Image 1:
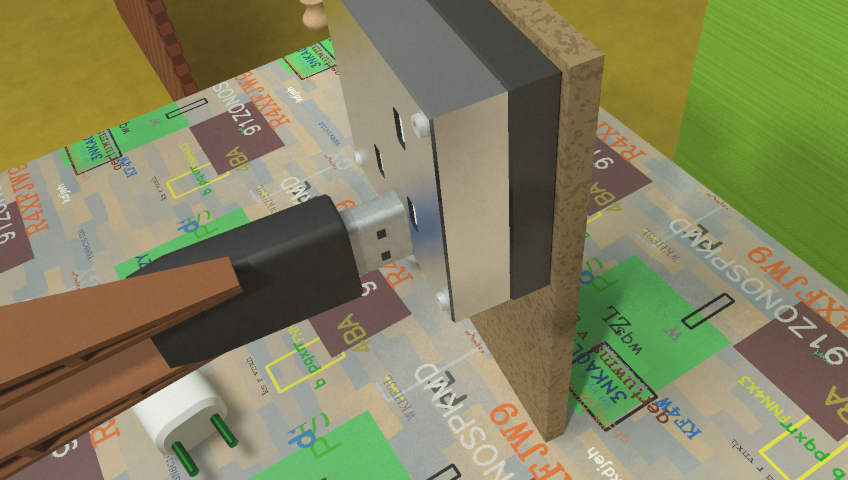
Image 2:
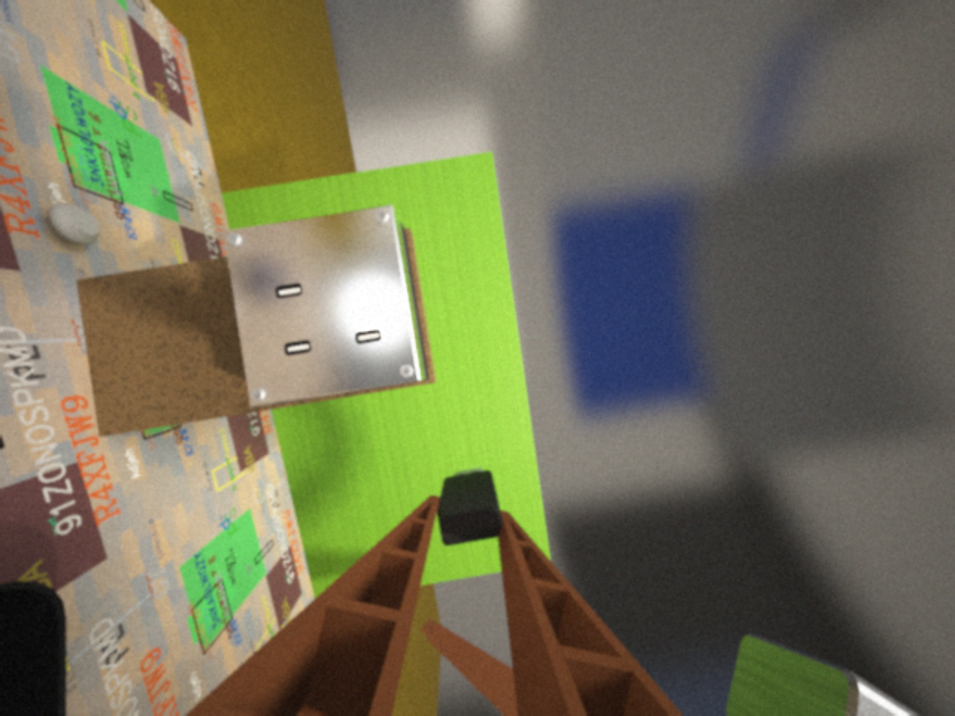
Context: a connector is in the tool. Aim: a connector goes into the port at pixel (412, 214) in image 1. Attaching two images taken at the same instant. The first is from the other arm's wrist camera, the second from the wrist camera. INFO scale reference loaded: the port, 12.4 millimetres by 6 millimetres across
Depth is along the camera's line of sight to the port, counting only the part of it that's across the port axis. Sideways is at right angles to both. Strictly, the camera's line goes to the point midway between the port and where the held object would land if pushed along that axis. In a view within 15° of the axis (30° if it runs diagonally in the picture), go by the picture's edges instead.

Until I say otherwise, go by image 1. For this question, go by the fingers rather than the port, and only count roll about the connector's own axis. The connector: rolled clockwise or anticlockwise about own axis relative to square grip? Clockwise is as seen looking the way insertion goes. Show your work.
Across its tip, its midline runs from (397,211) to (411,234)
Square in the fingers, that would run from (397,208) to (411,237)
So it's rolled about 22° anticlockwise
So: Anticlockwise
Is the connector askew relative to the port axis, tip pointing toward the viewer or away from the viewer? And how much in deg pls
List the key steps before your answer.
If it were straight, the connector would be seen about 79° from end-on
It's seen about 79° from end-on
Its tail end leans 79 - 79 = 0°
So: 0 deg
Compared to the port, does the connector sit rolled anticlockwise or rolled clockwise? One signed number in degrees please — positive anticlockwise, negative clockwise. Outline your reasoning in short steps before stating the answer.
Across its tip, its midline runs from (397,211) to (411,234)
Matched to the port, that would run from (397,211) to (411,234)
So it's rolled about 0°
So: 0
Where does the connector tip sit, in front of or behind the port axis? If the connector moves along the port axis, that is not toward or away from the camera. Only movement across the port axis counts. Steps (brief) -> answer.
Image 1: tip at (404,222), port at (412,214)
Image 2: tip at (469,476), port at (297,347)
Let g be the gap along the axis, d the offset away from image 1's camera, and s the offset downward in image 1
s ≈ 1.0 mm
In image 1 it looks 1.8 mm out along the axis: 0.98 g + 0.2 d = 1.8
In image 2 it looks -67.2 mm out along the axis: 0.46 g + 0.8 d + 0.38 s = -67.2
Solving: g = 21.6 mm, d = -96.9 mm
So: In front
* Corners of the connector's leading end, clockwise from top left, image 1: (393,186), (407,208), (415,257), (402,235)
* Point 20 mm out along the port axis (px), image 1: (350,238)
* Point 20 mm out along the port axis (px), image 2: (272,344)
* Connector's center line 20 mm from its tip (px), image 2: (469,495)
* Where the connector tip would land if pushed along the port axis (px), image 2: (469,461)
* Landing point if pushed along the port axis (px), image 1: (519,177)
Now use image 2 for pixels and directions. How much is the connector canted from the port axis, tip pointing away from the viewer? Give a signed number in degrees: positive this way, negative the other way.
0
